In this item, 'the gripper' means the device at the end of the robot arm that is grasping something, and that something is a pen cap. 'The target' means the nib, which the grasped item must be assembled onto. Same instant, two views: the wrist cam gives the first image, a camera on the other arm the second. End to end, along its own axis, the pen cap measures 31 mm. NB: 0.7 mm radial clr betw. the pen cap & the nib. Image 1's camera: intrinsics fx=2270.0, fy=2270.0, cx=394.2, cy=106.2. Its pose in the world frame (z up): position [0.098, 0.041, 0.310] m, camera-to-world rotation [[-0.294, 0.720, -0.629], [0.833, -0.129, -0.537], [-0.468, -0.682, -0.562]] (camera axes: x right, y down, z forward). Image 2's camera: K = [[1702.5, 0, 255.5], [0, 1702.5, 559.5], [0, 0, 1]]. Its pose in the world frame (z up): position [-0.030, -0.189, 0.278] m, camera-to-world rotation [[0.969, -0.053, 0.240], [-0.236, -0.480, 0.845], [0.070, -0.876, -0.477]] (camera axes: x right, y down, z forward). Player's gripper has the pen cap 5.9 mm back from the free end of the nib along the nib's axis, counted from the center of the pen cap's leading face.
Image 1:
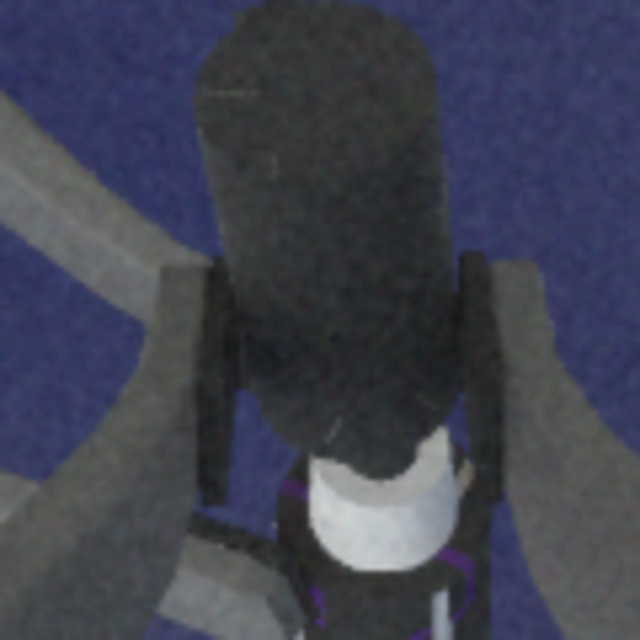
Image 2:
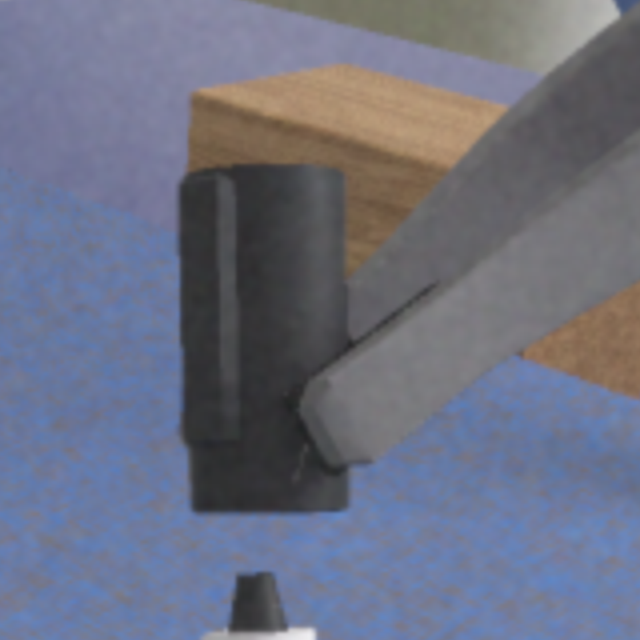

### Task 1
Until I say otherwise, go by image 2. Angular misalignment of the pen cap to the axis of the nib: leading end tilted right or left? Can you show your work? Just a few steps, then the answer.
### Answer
Leading end at (270, 511)
30 mm back along its center line: (264, 189)
If it were straight, that would be at (254, 192)
The difference has a component of 9.5 px right
At about 10.68 px/mm, that's 9.5 / 10.68 = 0.9 mm
Its tail end leans asin(0.9 / 30) = 2° that way, so its leading end points left
Final answer: Left
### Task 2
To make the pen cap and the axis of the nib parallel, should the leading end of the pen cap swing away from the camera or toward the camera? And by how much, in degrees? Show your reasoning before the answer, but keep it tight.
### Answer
Leading end at (270, 511)
30 mm back along its center line: (264, 189)
If it were straight, that would be at (254, 192)
The difference has a component of 2.8 px toward the camera
At about 2.05 px/mm, that's 2.8 / 2.05 = 1.4 mm
Its tail end leans asin(1.4 / 30) = 3° that way, so its leading end points away from the camera
Final answer: Toward, 3°
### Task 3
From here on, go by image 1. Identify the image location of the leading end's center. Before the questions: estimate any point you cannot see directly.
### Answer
(359, 376)
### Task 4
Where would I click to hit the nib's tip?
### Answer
(378, 407)
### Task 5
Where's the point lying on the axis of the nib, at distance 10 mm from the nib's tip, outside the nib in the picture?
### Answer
(374, 328)
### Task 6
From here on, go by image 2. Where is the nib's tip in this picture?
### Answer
(255, 573)
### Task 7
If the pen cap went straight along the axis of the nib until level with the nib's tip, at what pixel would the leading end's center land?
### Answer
(273, 572)
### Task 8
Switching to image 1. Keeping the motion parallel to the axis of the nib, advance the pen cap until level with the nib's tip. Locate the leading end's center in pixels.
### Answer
(361, 421)
